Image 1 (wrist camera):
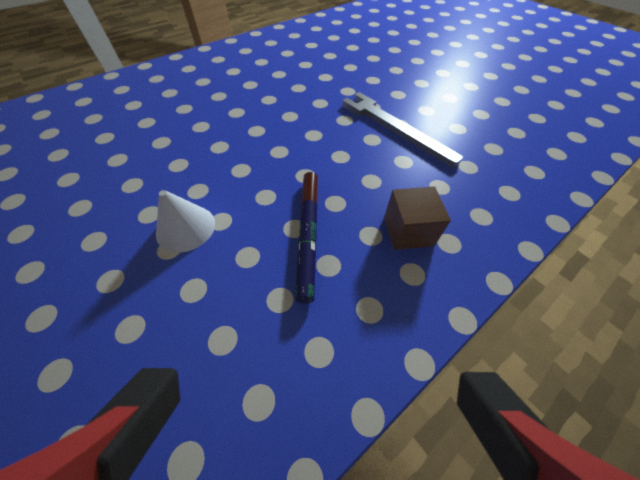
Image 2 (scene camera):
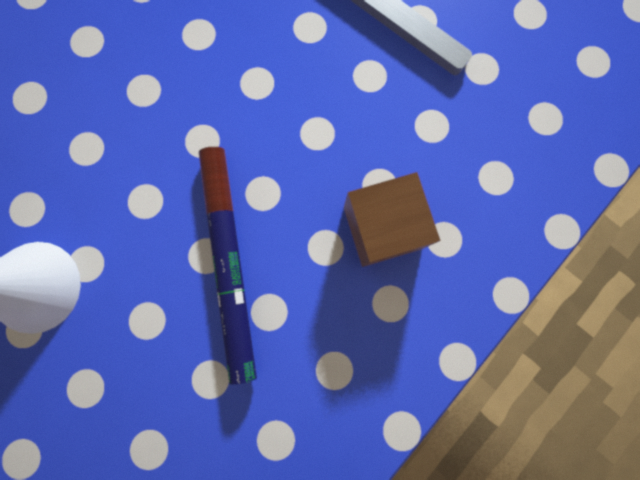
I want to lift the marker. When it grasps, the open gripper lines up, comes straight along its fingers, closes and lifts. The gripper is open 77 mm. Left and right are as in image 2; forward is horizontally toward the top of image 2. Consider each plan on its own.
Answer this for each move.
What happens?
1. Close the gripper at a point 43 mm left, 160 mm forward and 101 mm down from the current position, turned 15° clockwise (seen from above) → The fingers miss it, and close on air.
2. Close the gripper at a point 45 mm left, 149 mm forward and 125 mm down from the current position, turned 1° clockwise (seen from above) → It's held firmly, and lifts cleanly.
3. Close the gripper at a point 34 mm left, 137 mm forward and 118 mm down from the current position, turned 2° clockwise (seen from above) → It slips out of the fingers as they lift.
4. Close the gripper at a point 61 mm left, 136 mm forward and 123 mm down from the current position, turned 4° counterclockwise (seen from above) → It's held firmly, and lifts cleanly.
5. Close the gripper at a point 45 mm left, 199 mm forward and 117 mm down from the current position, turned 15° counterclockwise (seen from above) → It slips out of the fingers as they lift.
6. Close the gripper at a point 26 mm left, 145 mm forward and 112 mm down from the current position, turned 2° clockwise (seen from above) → The fingers miss it, and close on air.
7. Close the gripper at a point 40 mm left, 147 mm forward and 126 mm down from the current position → It's held firmly, and lifts cleanly.
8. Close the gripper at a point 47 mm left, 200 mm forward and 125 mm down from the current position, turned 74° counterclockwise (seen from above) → A finger hits the marker on the way in.
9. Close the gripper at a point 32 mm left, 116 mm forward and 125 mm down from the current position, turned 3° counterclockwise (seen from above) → It's held firmly, and lifts cleanly.
